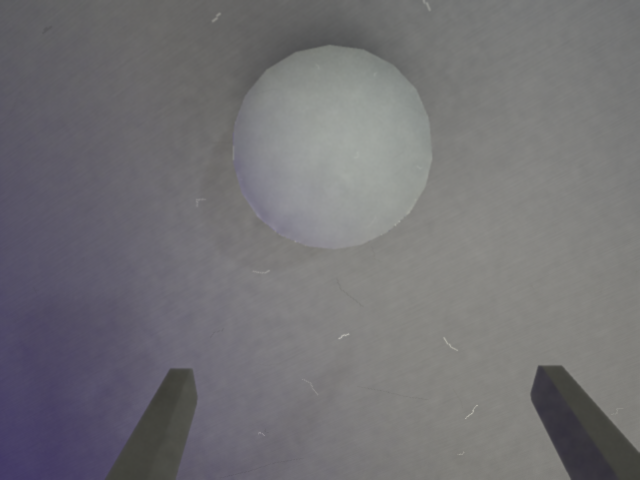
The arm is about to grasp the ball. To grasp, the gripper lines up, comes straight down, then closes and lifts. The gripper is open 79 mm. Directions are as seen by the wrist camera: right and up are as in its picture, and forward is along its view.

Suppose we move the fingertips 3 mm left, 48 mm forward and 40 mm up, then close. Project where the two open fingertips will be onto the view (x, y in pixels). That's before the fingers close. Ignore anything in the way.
[224, 219] and [457, 217]

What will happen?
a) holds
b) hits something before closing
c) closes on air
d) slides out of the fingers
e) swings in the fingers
d

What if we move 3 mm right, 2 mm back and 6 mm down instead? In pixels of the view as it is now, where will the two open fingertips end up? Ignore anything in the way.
[208, 413] and [552, 410]

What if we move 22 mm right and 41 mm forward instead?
[298, 342] and [542, 340]
